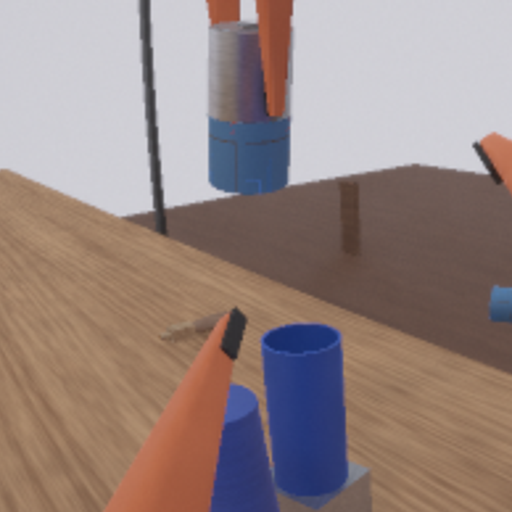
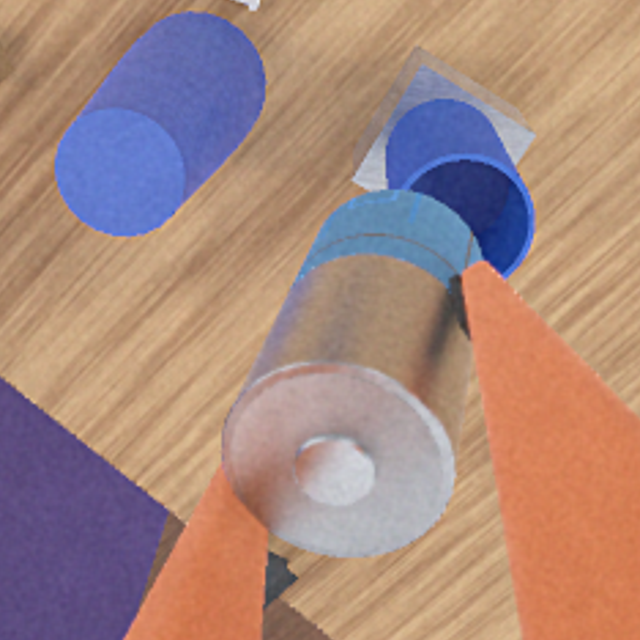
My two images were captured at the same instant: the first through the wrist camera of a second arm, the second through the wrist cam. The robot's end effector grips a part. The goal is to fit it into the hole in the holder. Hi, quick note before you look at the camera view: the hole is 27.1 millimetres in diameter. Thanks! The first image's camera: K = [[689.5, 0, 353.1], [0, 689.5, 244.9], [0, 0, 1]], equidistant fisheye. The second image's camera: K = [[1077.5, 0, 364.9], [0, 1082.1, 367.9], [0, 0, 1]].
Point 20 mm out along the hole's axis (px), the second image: (471, 256)
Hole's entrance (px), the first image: (301, 338)
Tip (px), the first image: (248, 181)
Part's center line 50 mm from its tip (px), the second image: (335, 466)
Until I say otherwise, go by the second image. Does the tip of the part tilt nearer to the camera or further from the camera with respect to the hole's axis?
Nearer
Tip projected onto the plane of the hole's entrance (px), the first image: (262, 354)
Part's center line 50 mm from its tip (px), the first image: (251, 25)
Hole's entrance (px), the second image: (462, 225)
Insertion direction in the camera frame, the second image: [0.00, -0.41, 0.91]
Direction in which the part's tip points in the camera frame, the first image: [-0.06, 0.90, 0.42]
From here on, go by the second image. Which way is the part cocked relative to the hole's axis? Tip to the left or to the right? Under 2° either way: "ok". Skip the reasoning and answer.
Right
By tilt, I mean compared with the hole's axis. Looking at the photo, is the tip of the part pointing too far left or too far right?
It's pointing too far right.
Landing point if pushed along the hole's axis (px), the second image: (388, 172)
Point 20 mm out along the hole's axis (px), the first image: (297, 286)
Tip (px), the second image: (396, 271)
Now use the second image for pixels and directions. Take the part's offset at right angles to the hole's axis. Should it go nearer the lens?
No
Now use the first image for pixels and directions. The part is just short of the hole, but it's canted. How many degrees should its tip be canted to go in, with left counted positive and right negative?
-4.2°
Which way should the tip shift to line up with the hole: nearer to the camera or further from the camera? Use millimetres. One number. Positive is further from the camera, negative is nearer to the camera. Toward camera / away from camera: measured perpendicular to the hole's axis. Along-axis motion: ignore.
+12
